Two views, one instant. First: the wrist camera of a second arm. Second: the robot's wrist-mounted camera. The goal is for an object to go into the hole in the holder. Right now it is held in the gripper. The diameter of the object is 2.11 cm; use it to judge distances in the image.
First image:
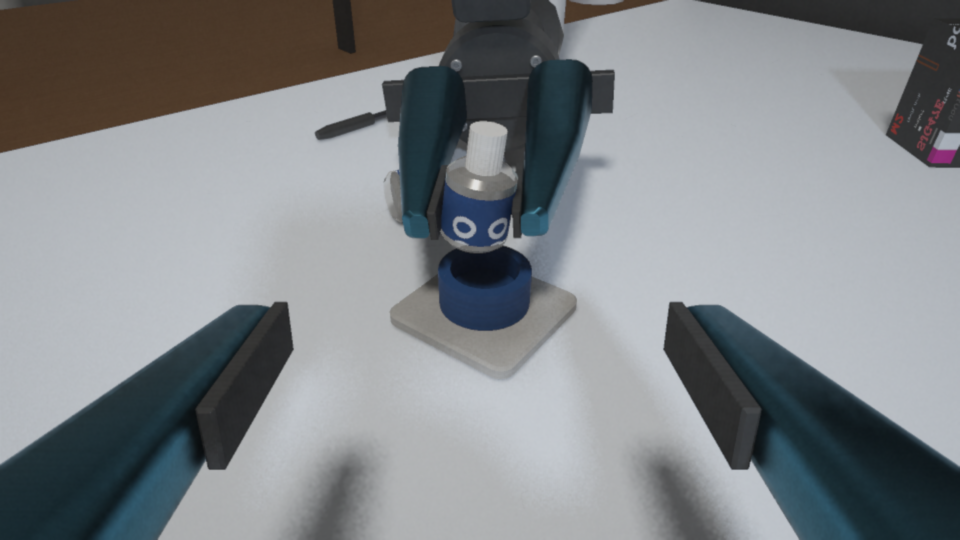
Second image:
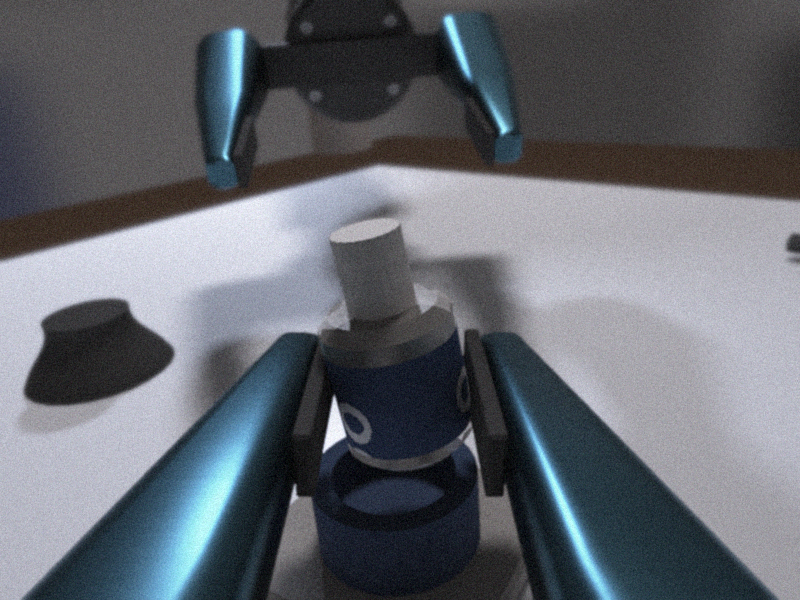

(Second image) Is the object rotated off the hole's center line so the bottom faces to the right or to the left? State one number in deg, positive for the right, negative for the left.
6.7
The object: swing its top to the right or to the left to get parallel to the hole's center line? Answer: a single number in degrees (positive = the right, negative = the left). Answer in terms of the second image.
6.7
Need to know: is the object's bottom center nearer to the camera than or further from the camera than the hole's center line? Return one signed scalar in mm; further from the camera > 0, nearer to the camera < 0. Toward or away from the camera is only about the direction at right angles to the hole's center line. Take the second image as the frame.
-3.6
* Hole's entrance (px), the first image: (485, 268)
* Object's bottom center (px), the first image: (473, 237)
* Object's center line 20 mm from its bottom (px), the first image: (481, 180)
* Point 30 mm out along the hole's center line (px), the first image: (486, 182)
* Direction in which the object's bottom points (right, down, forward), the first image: [-0.13, 0.81, 0.58]
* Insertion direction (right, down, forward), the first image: [-0.01, 0.82, 0.58]
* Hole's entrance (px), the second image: (393, 470)
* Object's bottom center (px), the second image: (412, 436)
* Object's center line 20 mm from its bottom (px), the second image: (387, 329)
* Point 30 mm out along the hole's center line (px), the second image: (376, 315)
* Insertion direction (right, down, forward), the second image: [0.08, 0.92, 0.37]
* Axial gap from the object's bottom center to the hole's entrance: 9.0 mm
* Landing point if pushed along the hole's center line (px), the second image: (416, 481)
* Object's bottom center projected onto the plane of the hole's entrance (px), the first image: (473, 261)
